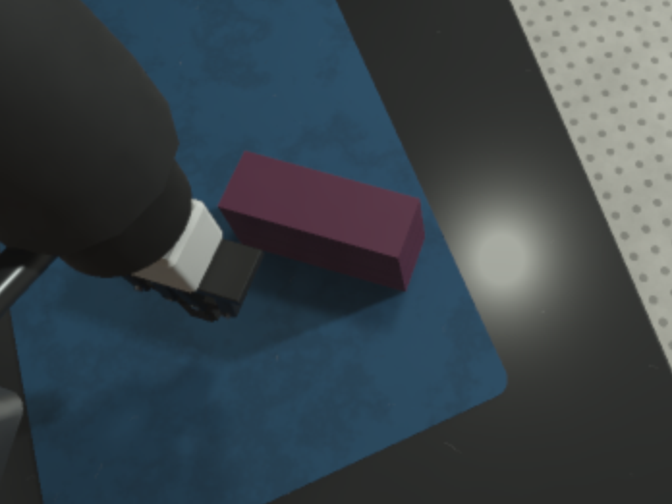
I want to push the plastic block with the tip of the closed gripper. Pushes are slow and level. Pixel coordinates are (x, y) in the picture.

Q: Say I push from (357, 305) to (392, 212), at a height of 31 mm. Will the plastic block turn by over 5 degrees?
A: Yes.
